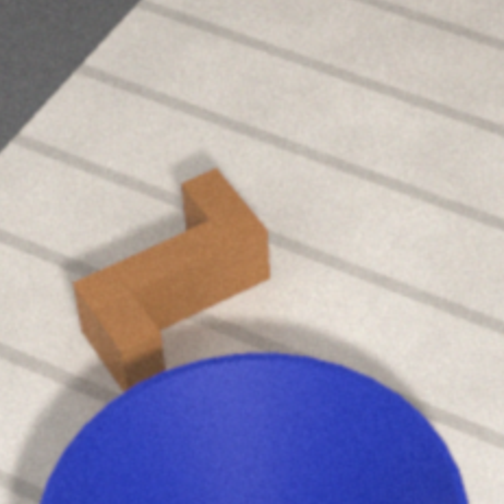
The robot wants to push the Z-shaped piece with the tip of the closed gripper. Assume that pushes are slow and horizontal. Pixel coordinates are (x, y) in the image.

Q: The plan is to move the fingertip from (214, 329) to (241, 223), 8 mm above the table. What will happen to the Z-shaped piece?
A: It slides, and turns counterclockwise by about 30° (seen from above).

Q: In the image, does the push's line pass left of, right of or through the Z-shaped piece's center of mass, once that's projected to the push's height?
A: Right of it

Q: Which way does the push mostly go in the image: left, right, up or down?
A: up
